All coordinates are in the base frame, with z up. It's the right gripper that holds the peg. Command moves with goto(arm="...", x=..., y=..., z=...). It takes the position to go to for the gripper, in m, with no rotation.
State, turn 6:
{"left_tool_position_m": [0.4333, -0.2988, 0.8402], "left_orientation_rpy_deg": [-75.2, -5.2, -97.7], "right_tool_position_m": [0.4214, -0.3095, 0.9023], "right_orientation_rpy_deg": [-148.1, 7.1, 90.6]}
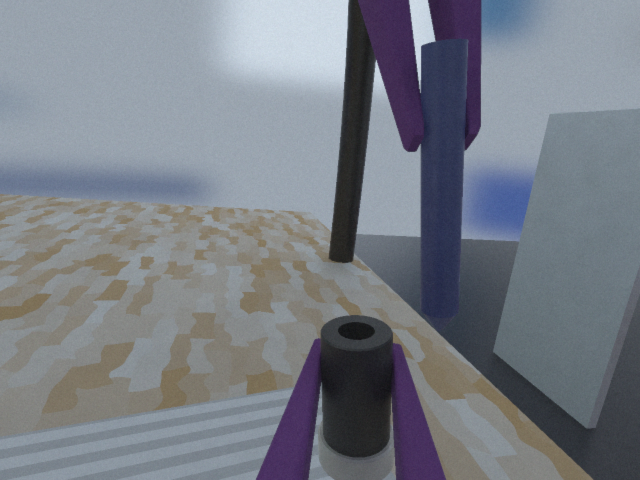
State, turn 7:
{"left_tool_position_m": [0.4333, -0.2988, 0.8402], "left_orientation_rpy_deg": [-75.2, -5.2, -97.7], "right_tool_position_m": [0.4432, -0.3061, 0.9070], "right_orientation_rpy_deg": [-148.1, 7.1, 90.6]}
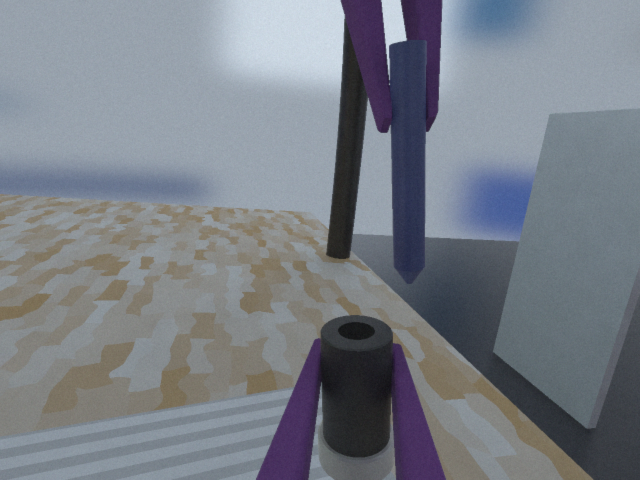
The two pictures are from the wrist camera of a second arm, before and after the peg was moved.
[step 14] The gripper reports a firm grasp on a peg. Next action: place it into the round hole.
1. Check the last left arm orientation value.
[-75.2, -5.2, -97.7]
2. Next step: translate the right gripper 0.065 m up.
goto(arm="right", x=0.4432, y=-0.3061, z=0.9720)
